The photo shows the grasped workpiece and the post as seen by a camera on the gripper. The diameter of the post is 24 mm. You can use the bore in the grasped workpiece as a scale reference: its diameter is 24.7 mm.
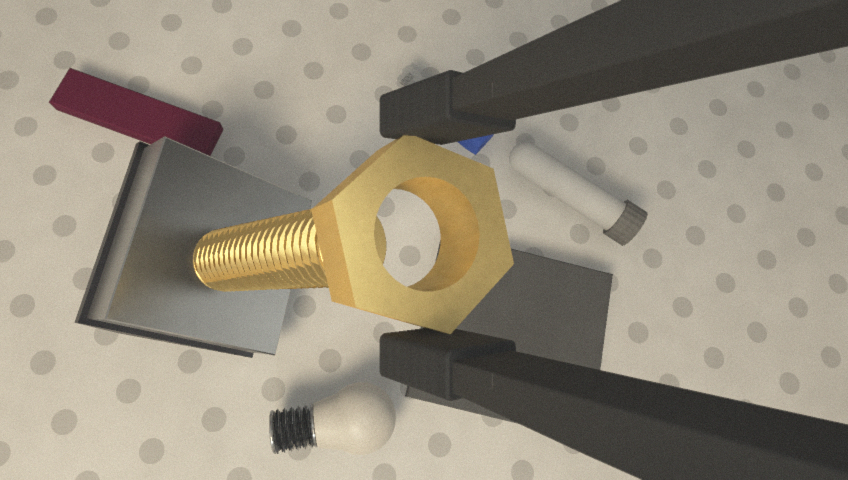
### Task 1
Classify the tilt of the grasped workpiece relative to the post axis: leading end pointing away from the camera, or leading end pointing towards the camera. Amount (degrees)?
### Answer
away, 22 degrees
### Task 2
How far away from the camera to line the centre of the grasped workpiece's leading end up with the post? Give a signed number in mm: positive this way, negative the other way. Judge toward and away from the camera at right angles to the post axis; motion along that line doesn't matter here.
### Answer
+0.1
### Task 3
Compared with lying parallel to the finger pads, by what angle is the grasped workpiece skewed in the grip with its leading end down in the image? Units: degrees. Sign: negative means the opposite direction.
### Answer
+3
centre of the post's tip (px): (355, 243)
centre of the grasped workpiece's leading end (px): (395, 238)
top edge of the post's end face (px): (350, 203)
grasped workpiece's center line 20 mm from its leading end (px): (427, 234)
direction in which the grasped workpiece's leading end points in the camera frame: [-0.37, 0.05, 0.93]
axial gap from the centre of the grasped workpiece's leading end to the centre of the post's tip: 16.2 mm
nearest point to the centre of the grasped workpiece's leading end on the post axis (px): (395, 238)
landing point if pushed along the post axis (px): (355, 243)
